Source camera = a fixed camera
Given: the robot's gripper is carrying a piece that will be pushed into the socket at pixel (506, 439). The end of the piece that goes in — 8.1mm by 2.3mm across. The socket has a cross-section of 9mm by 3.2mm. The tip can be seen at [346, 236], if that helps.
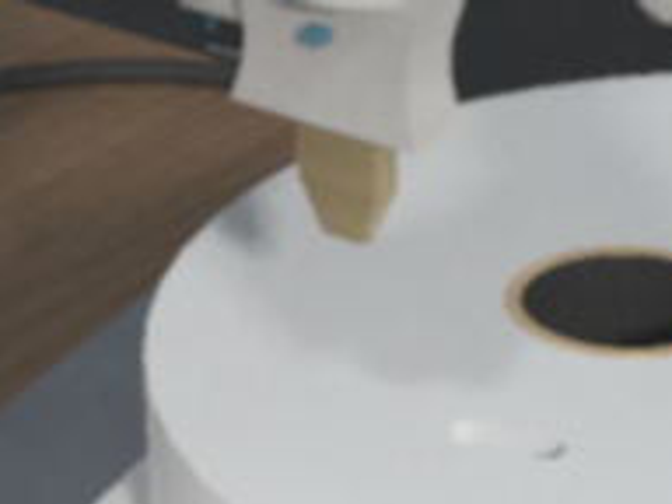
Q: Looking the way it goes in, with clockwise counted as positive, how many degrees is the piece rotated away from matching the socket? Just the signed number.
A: +13
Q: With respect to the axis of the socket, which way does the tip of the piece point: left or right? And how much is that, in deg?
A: 0°
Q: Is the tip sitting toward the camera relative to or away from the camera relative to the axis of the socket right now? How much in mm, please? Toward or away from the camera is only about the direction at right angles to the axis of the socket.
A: away, 1.2 mm
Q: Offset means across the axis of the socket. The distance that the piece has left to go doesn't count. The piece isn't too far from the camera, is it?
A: Yes, it is.
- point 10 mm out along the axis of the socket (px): [511, 314]
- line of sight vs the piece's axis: 64°
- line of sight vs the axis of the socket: 61°
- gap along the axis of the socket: 15.4 mm
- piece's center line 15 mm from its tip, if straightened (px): [347, 27]
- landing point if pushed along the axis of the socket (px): [346, 430]
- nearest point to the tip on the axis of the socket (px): [515, 243]
